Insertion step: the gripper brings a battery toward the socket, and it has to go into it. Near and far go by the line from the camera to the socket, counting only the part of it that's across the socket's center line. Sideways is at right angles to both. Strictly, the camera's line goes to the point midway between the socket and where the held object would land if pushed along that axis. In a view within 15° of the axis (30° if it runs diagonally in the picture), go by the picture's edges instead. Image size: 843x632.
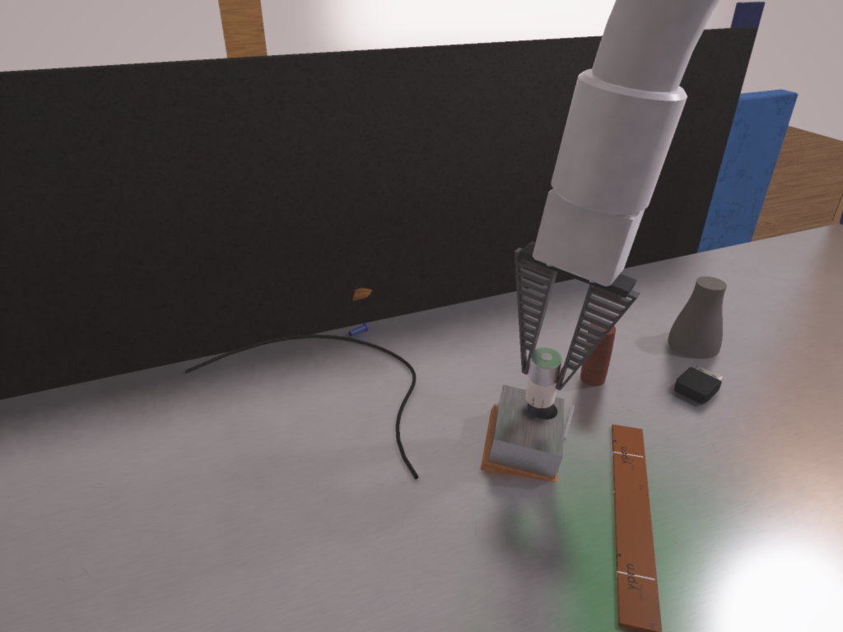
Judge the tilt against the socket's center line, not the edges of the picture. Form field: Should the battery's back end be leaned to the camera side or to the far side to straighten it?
The back end should be leaned 10° to the far side.

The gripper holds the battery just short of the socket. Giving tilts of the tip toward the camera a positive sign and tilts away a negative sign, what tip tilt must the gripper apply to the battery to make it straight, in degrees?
+10°

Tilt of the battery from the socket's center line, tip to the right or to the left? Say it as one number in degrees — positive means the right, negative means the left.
5

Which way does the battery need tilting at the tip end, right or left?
Left

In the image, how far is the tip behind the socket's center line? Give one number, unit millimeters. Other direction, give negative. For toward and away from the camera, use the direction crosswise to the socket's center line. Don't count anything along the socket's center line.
1

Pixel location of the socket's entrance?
[542, 408]

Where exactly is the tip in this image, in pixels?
[539, 397]

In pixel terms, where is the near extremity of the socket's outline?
[539, 418]

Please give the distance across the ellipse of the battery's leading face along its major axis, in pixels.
30

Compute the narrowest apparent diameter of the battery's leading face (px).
22

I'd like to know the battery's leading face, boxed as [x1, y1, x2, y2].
[525, 386, 554, 408]

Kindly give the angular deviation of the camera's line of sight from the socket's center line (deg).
51

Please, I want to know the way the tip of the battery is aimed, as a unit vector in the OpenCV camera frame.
[0.02, 0.76, 0.65]

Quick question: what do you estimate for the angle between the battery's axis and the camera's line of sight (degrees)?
42

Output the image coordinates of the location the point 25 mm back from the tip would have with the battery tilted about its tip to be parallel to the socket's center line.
[546, 375]

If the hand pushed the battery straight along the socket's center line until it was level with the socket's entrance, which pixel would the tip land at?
[537, 406]
